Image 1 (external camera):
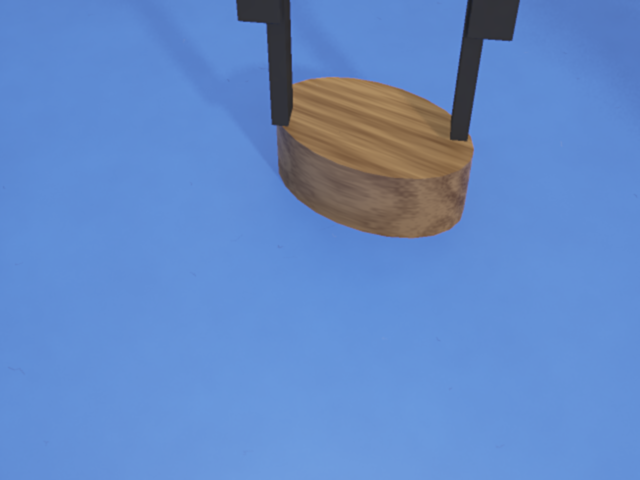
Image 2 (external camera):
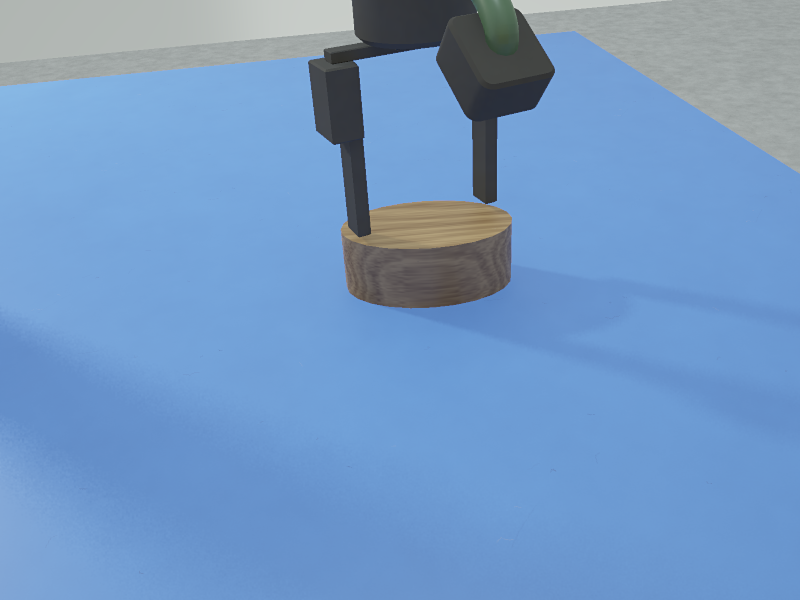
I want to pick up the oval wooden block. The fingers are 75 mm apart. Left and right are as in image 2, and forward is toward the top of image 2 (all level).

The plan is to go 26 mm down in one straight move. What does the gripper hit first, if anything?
The oval wooden block
